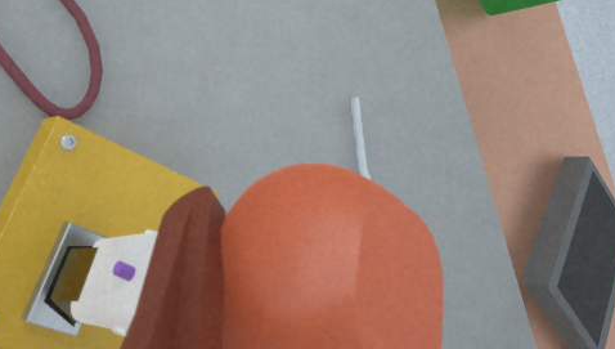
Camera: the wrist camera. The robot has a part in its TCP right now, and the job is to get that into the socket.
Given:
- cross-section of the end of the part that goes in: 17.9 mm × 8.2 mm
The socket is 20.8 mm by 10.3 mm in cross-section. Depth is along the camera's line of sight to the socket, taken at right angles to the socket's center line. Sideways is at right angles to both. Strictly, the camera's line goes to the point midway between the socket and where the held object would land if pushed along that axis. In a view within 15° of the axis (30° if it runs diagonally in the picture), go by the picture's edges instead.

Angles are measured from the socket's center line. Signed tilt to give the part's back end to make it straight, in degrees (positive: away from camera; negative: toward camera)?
-4°
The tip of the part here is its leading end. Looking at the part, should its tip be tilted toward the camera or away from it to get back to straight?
away
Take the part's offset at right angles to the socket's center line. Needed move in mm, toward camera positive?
-1.0 mm
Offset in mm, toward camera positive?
1.0 mm
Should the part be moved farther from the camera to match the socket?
Yes
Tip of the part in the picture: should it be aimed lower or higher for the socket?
higher
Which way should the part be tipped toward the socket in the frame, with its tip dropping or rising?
rising
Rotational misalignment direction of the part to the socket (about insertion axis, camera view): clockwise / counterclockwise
clockwise
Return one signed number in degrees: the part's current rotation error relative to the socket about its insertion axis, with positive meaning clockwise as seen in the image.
3
